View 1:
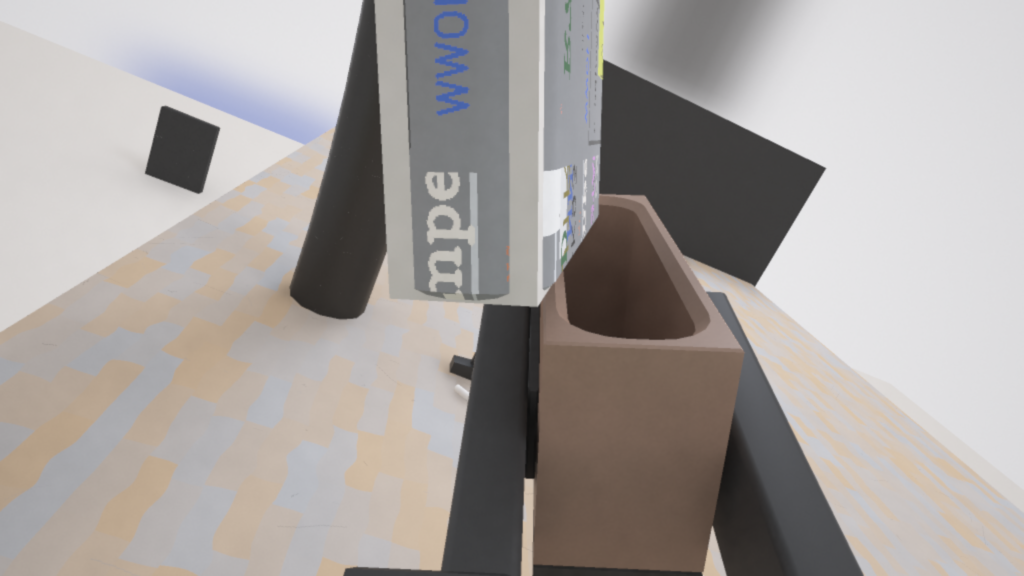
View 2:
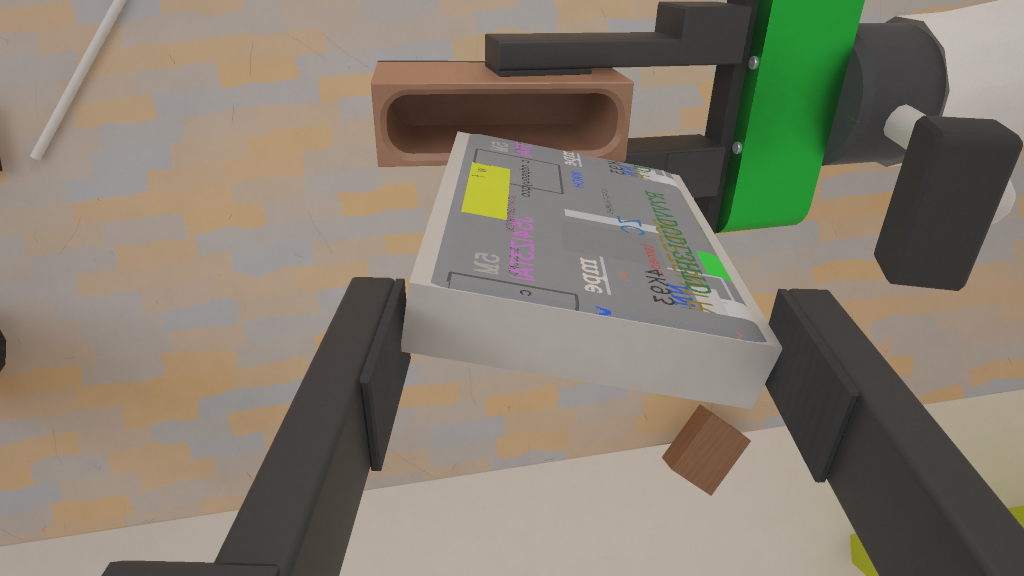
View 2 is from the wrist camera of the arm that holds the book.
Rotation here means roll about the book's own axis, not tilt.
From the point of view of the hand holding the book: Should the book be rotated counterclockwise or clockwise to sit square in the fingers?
counterclockwise
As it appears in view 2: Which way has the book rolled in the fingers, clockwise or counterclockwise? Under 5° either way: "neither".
clockwise
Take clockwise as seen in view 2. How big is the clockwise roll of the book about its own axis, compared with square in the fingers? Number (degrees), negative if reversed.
10
